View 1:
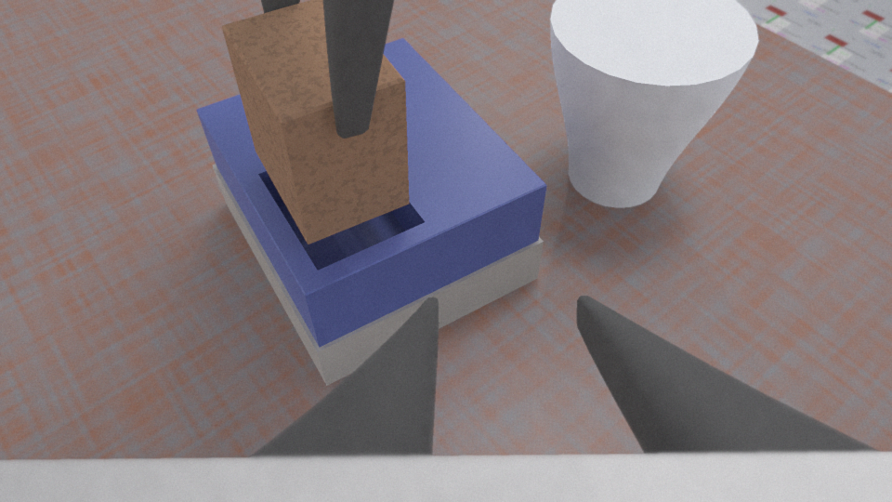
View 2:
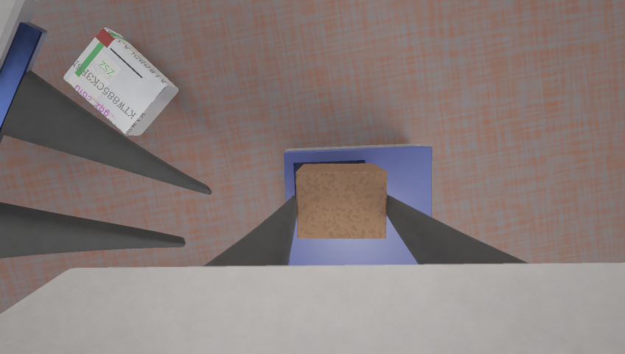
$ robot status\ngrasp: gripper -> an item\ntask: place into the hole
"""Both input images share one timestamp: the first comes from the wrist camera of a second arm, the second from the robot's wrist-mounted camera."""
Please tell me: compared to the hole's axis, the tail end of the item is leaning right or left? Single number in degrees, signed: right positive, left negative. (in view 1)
1

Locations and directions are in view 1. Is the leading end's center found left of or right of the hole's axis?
left

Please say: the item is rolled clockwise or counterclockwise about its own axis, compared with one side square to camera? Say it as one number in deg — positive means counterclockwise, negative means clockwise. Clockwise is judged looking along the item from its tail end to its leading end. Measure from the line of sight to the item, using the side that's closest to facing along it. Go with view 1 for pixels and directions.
17

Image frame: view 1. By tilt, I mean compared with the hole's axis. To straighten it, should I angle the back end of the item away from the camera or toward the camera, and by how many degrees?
Away from the camera, 2 degrees

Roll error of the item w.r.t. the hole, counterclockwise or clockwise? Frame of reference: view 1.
clockwise

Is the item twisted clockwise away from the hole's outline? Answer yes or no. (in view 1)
Yes

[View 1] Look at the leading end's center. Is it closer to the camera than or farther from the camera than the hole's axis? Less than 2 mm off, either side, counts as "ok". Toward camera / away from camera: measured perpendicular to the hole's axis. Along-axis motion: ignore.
farther

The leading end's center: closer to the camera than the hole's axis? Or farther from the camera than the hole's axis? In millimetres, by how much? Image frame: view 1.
farther, 4.8 mm

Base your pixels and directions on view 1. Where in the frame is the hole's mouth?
(339, 197)

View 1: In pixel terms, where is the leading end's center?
(330, 178)

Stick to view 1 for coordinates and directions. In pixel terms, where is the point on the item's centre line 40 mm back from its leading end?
(313, 74)

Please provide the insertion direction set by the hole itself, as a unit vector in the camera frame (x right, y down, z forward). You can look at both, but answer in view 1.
[0.00, 0.63, 0.78]

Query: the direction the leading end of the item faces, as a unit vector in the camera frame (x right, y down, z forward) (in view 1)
[-0.02, 0.61, 0.80]

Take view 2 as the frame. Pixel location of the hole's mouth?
(330, 188)

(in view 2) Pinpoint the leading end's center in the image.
(338, 189)

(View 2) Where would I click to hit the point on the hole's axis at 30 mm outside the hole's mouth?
(332, 197)

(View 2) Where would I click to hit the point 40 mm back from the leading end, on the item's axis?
(340, 202)

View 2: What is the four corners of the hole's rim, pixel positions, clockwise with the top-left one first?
(293, 162), (365, 159), (366, 214), (295, 217)

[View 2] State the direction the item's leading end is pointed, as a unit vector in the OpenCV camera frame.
[0.05, -0.13, 0.99]

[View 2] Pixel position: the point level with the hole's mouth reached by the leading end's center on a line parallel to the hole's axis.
(337, 188)

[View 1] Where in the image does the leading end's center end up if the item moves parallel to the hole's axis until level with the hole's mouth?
(332, 187)

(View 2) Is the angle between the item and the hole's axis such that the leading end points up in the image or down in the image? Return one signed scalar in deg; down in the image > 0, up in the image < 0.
0
